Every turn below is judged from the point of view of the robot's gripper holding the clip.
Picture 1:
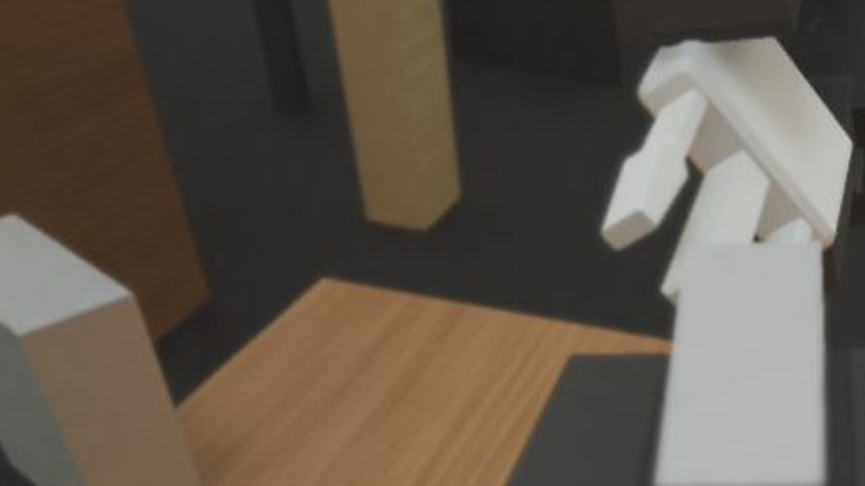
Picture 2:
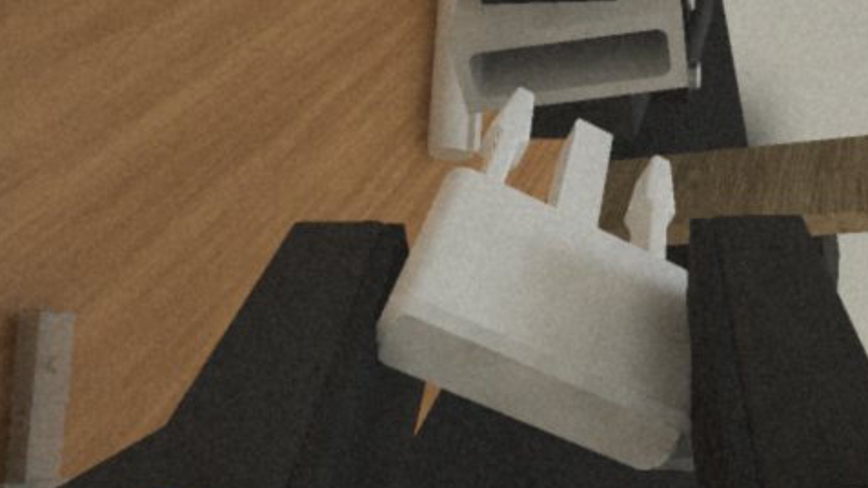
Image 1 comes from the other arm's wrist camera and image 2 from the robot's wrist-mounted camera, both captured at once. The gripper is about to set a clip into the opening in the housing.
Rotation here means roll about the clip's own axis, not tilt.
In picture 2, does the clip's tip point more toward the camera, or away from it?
Away

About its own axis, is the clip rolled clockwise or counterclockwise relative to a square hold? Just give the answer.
Clockwise

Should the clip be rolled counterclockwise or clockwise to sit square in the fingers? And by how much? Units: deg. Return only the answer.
28° counterclockwise
